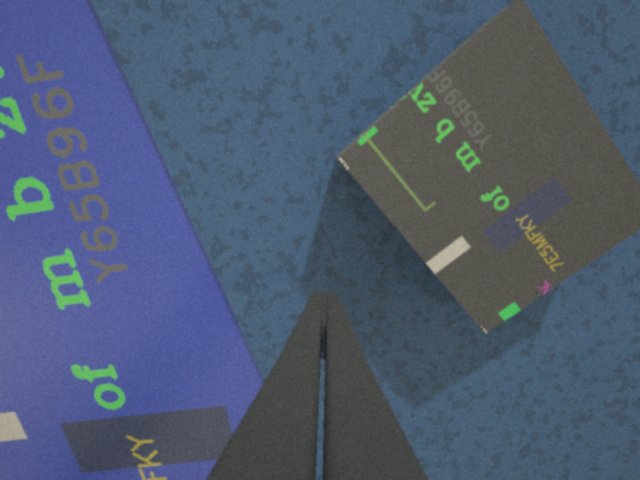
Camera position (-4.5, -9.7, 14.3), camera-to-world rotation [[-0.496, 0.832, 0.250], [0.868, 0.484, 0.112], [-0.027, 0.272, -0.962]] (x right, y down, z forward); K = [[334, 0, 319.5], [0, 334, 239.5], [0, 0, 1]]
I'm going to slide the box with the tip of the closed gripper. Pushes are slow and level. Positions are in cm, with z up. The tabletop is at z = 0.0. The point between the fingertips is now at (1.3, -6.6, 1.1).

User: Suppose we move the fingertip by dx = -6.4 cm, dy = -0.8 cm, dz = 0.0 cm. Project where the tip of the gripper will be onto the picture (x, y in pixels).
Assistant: (389, 162)

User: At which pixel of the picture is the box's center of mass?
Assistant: (482, 182)

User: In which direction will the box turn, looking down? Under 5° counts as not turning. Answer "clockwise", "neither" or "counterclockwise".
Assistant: clockwise
